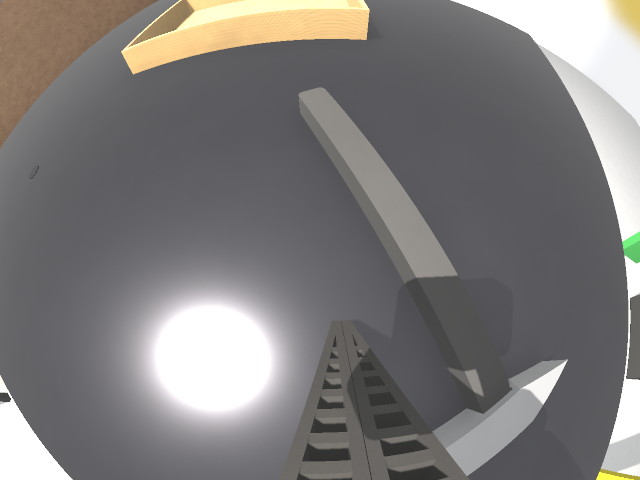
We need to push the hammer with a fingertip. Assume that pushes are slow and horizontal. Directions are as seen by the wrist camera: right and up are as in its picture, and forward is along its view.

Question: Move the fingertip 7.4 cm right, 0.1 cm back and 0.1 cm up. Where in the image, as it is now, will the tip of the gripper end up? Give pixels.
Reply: [478, 315]

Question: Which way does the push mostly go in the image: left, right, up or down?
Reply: right

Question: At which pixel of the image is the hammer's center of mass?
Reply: [484, 393]

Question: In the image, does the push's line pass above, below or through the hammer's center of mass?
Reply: Above it

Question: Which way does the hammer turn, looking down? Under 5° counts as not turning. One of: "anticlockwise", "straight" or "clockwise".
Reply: clockwise
